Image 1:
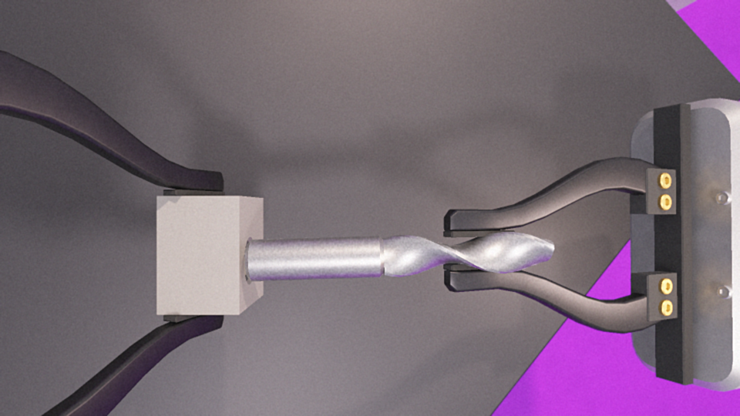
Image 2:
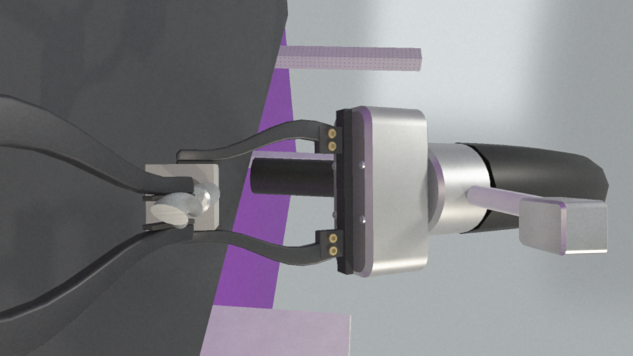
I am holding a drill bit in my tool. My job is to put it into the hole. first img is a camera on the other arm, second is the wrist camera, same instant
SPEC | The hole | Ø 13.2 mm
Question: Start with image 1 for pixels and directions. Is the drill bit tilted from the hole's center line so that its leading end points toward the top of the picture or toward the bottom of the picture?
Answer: Down

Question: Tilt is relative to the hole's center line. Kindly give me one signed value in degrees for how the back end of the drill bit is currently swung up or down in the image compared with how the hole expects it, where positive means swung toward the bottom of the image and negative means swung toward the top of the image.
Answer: -2°

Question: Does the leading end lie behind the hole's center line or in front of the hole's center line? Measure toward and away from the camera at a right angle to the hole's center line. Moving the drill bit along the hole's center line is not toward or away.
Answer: In front

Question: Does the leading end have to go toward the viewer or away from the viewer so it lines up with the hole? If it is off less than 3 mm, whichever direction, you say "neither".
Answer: Away
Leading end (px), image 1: [248, 260]
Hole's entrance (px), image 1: [249, 260]
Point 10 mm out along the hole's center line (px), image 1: [280, 260]
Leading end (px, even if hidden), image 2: [208, 193]
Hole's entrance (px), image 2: [187, 191]
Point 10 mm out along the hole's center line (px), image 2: [184, 192]
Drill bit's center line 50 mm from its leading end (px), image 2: [191, 202]
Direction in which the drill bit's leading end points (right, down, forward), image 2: [-0.10, -0.04, 0.99]
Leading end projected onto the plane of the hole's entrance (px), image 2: [208, 193]
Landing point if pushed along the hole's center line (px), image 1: [241, 260]

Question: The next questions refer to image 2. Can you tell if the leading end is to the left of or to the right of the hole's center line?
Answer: Right

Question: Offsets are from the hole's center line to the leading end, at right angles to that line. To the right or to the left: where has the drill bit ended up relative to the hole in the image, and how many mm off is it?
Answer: To the right, 11 mm

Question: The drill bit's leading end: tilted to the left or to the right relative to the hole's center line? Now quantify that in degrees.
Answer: Right, 1°
